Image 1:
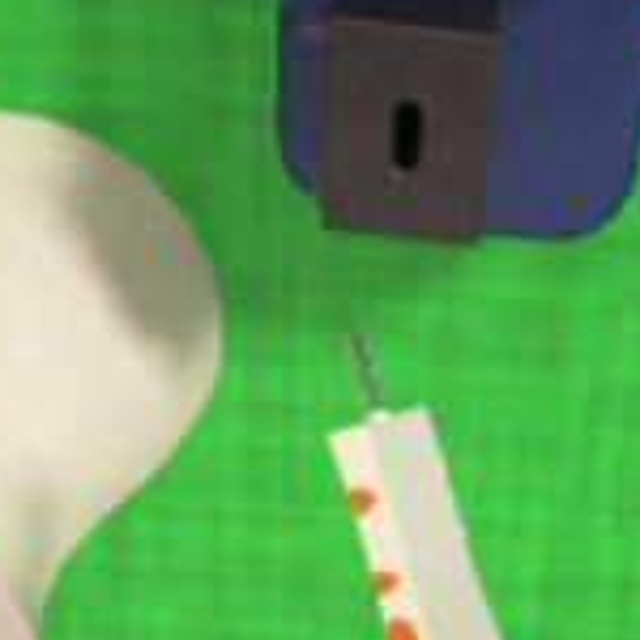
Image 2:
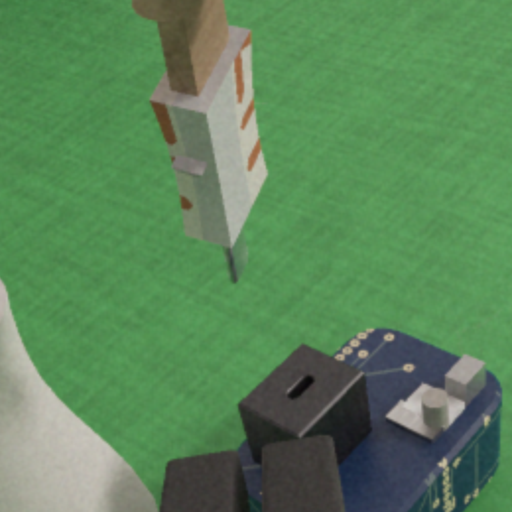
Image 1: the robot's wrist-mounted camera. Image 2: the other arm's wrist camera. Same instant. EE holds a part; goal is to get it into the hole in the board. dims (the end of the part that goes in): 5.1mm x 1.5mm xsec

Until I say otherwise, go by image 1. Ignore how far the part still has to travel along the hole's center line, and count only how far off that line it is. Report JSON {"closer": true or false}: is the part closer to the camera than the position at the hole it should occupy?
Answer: {"closer": false}
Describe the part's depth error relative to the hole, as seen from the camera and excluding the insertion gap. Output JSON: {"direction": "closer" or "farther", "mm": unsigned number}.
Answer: {"direction": "farther", "mm": 5.4}
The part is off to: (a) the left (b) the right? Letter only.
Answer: a
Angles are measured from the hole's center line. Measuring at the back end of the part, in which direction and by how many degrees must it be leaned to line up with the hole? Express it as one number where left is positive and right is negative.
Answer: +15°
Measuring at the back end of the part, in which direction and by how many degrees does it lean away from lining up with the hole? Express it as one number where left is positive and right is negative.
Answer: -15°
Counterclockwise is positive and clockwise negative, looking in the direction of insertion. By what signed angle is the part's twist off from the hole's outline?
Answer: +18°
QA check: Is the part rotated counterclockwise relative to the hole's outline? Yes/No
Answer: Yes
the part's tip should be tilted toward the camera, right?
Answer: no
